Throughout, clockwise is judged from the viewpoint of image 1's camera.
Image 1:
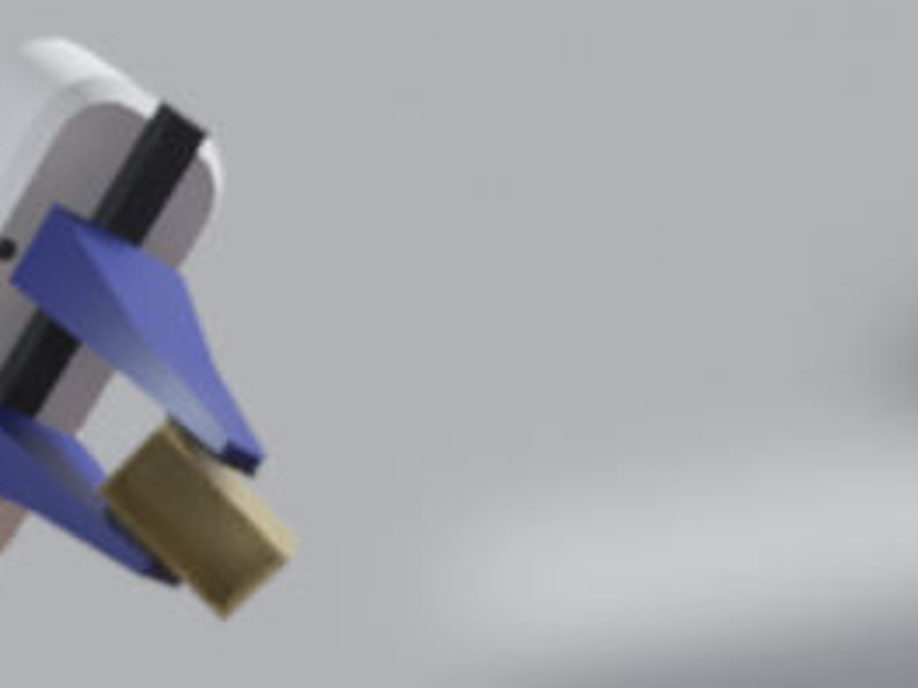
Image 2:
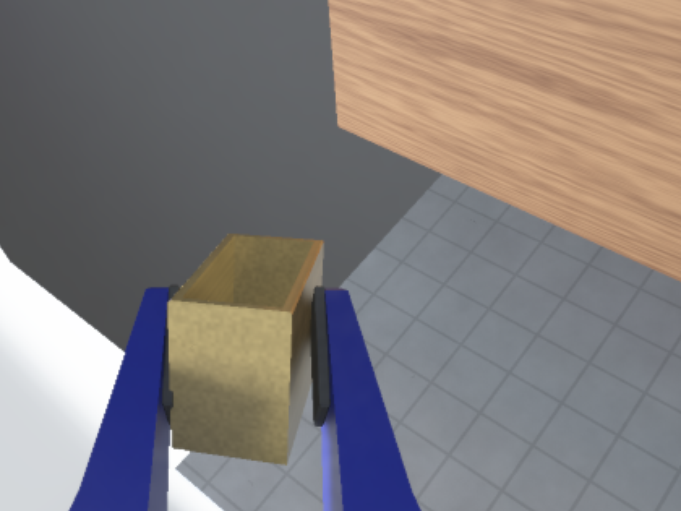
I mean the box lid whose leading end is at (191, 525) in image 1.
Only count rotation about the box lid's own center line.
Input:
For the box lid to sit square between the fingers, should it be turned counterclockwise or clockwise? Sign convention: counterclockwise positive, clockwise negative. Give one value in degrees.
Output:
13
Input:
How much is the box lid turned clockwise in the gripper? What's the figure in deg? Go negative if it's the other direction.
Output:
13
